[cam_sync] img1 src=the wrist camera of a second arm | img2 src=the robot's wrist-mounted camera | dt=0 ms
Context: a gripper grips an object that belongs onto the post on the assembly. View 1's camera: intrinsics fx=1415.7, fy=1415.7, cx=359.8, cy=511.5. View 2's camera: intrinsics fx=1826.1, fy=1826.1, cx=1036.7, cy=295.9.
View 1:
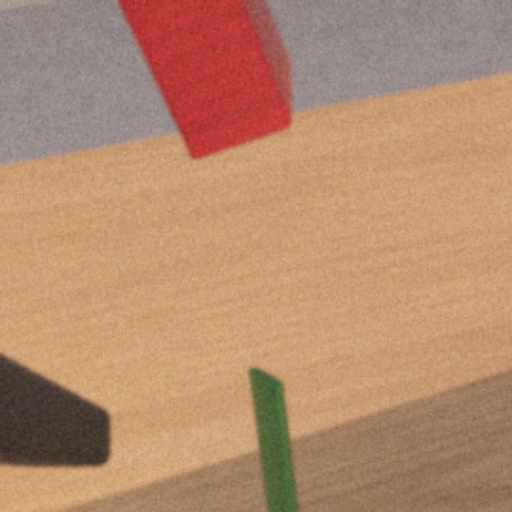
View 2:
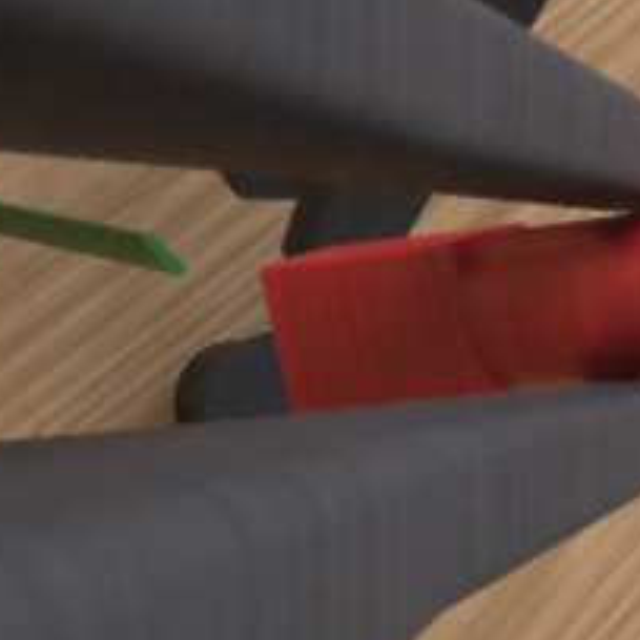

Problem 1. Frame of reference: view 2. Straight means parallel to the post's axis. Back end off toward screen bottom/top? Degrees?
Toward screen top, 15°

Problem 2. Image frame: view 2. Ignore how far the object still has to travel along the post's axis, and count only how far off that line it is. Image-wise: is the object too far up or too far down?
Too far down

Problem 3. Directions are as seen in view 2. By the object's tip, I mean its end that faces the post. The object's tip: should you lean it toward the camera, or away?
away

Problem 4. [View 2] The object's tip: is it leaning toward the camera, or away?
toward

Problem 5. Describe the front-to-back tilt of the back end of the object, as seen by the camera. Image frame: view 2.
Leaning away from the camera

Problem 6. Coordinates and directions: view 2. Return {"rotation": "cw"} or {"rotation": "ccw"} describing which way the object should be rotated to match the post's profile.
{"rotation": "ccw"}

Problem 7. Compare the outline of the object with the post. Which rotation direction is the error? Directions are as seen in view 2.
Clockwise

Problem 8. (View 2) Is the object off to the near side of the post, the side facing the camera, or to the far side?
far

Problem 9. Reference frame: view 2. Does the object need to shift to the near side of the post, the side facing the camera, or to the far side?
near

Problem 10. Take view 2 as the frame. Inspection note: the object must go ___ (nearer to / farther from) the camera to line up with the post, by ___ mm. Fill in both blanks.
Nearer to, 1.0 mm
